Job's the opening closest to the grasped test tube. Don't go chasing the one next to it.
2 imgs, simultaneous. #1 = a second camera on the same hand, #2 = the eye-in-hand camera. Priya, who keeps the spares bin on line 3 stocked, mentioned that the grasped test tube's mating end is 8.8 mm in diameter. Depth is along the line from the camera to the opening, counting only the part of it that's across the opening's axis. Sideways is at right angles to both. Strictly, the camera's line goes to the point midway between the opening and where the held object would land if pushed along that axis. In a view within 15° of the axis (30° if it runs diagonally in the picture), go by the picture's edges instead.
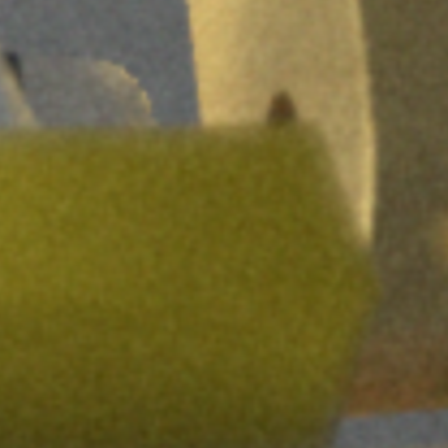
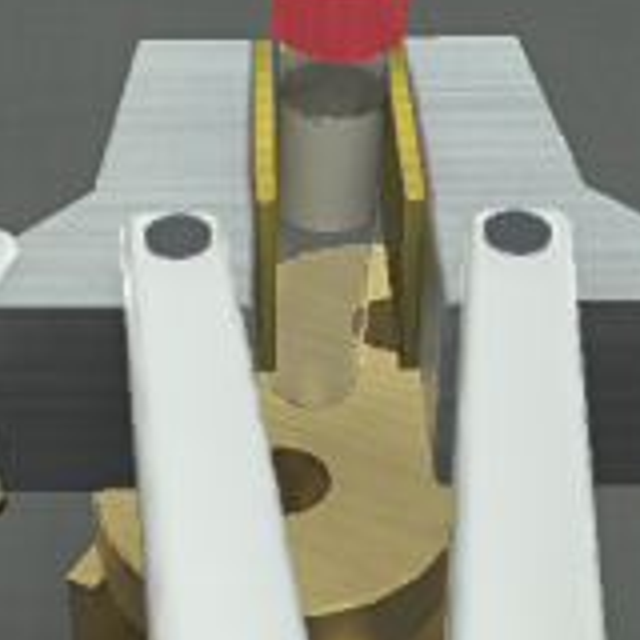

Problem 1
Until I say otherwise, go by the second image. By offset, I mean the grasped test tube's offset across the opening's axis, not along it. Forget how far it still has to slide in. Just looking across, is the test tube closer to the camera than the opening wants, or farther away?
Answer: farther away
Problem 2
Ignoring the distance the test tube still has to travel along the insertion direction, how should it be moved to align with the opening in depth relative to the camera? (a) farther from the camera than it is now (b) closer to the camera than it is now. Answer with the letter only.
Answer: b
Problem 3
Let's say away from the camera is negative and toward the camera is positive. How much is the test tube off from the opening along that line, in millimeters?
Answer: -0.9 mm
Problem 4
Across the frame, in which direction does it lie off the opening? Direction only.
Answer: right
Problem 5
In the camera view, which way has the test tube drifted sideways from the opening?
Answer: To the right
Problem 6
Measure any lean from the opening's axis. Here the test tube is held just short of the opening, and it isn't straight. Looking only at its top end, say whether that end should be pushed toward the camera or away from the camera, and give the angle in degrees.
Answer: Away from the camera, 2°
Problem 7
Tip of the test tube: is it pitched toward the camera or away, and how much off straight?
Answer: Away, 2°
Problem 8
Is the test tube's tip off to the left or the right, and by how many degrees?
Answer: The left, 3°
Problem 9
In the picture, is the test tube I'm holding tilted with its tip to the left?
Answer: Yes
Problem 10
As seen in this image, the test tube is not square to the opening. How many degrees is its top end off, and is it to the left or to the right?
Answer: 3 degrees, to the right
